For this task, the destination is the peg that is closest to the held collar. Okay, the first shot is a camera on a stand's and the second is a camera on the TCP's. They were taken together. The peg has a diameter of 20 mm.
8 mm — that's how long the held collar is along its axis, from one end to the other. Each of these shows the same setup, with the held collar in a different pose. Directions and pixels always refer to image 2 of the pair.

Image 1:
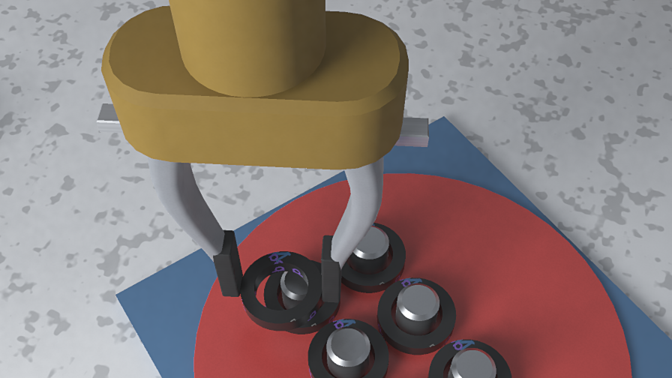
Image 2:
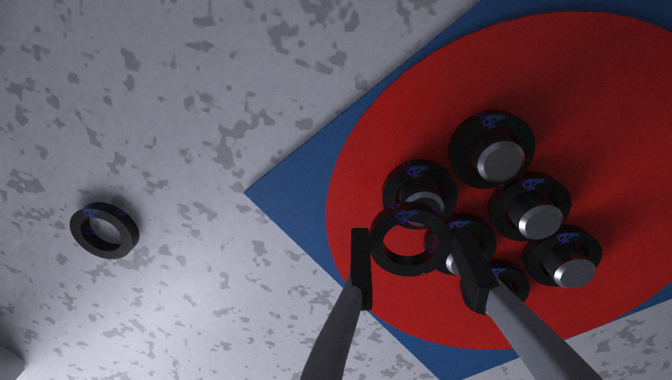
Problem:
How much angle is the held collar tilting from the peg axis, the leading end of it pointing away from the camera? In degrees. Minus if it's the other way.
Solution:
1
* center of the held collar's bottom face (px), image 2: (408, 235)
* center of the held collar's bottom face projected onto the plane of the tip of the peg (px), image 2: (407, 230)
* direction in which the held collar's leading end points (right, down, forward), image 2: [0.09, -0.45, 0.89]

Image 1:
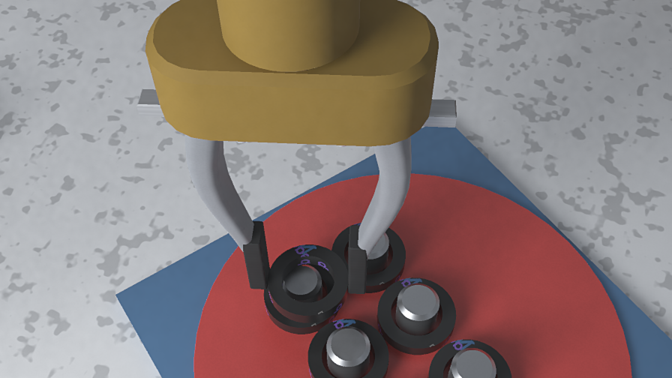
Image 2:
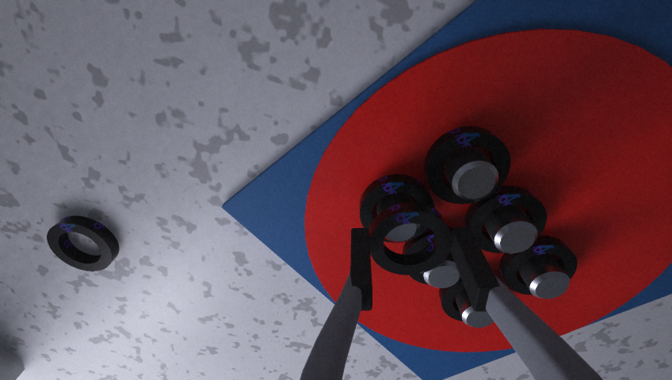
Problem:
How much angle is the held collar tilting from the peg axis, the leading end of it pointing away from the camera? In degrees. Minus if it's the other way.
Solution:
0
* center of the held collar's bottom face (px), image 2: (407, 234)
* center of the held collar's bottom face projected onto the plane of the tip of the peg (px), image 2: (407, 234)
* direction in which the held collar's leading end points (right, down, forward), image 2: [0.05, -0.51, 0.86]

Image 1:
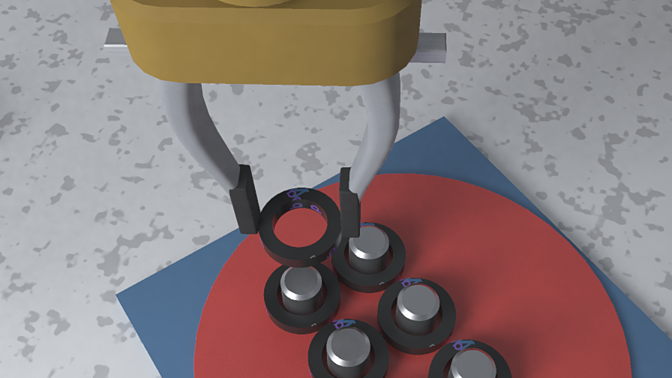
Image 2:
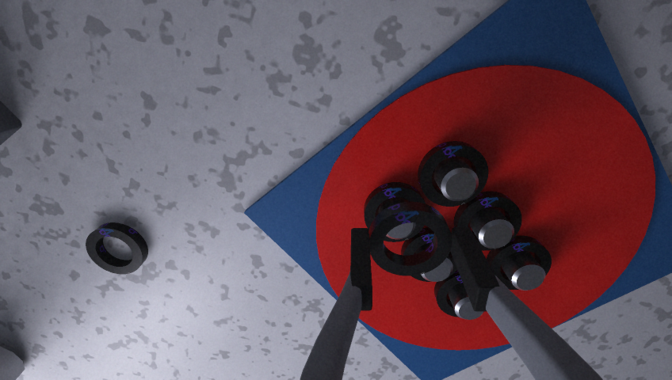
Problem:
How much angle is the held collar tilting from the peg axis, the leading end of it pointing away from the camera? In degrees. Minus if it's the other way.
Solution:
-3
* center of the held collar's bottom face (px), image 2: (407, 235)
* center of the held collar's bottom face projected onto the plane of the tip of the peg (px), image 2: (400, 209)
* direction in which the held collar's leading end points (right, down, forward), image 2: [0.05, -0.47, 0.88]
